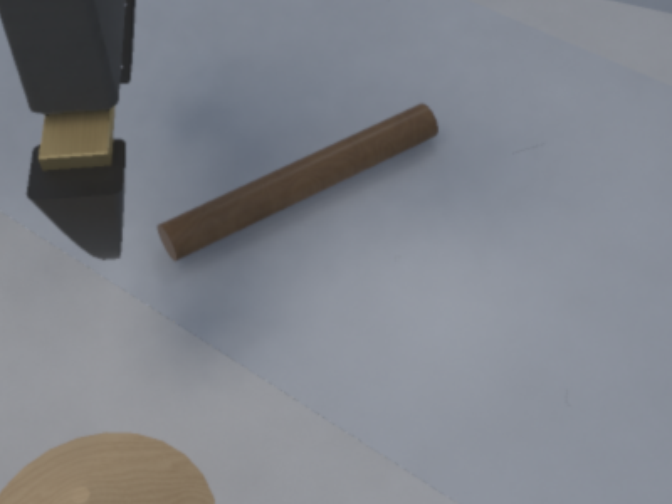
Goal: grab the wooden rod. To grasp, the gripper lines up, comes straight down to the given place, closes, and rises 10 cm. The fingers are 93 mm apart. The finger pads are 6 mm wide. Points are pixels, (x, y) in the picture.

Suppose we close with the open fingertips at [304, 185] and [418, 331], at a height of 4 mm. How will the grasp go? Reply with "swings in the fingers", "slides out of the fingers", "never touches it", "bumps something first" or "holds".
bumps something first
